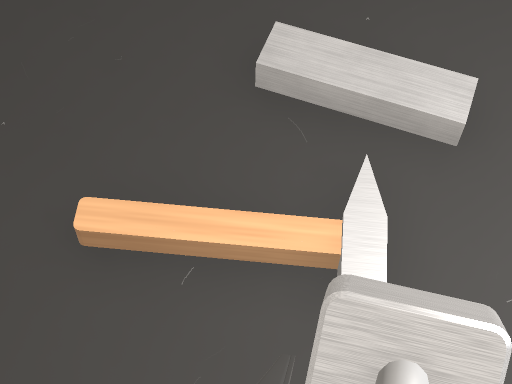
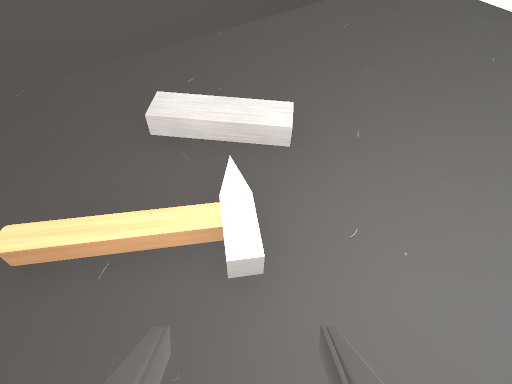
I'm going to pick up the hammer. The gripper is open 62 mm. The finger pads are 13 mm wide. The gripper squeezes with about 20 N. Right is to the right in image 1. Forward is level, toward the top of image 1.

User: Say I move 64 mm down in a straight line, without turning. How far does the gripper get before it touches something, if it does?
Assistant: All the way
